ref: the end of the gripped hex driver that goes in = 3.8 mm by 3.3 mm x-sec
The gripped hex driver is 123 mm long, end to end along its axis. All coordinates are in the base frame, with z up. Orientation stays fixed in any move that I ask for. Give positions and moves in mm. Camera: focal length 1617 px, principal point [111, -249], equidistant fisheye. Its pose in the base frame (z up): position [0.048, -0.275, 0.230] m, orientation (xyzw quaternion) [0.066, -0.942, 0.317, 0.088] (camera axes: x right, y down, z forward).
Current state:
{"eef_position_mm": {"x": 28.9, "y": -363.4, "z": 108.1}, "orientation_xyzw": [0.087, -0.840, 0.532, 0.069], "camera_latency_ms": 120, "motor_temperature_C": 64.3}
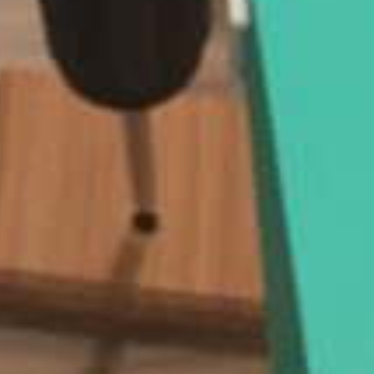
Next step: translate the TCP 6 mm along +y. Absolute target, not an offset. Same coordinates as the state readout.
{"x": 28.9, "y": -357.4, "z": 108.1}
